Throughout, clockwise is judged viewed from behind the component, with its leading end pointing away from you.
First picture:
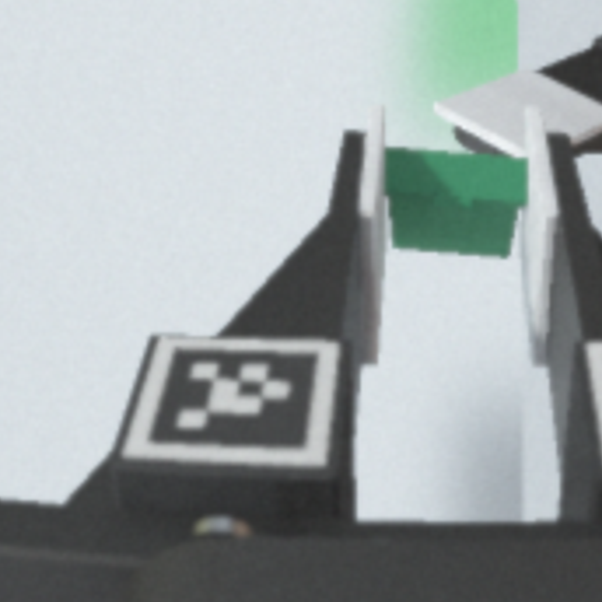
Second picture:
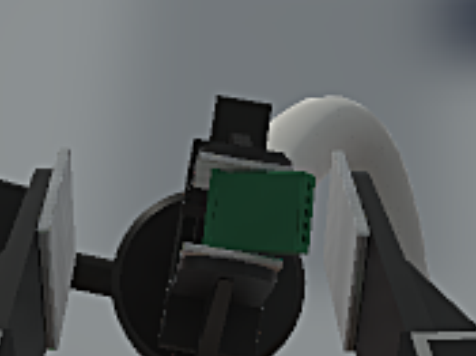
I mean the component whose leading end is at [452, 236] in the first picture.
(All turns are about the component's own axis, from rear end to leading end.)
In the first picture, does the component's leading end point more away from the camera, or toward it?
away

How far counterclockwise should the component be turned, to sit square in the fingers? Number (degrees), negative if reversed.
5

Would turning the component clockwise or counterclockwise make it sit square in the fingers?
counterclockwise
